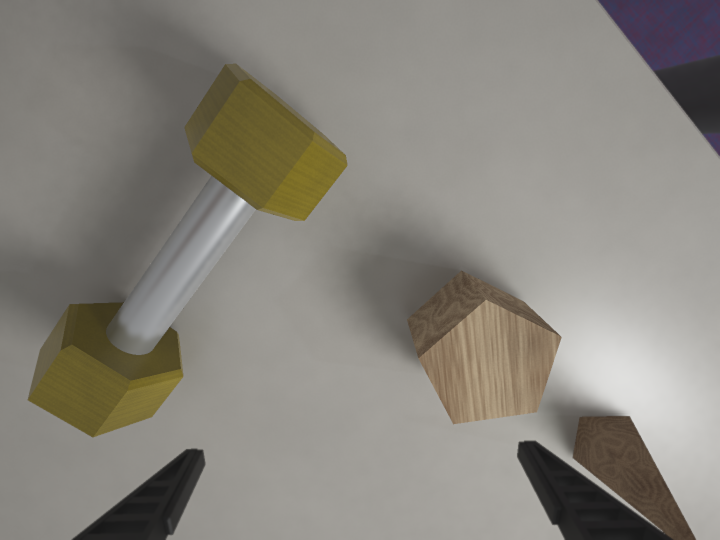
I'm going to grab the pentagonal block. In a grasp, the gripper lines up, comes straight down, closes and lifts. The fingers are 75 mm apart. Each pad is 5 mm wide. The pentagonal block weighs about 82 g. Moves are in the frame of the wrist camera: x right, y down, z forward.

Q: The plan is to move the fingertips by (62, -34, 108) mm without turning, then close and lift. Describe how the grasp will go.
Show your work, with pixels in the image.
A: Open fingertips: (409, 290) and (557, 287)
Their height above the table: 24 mm
Way in: clear.
The fingers overlap it by 21 mm from their tips.
They only catch its edge, so the first finger pushes it aside.
Answer: A finger catches its edge, and pushes it aside.

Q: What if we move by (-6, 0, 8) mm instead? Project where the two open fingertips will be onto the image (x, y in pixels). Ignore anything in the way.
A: (192, 441) and (480, 434)

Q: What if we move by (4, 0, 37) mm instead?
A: (260, 405) and (487, 399)

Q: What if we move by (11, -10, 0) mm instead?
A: (249, 414) and (560, 406)

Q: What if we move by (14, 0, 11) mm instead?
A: (273, 438) and (554, 431)
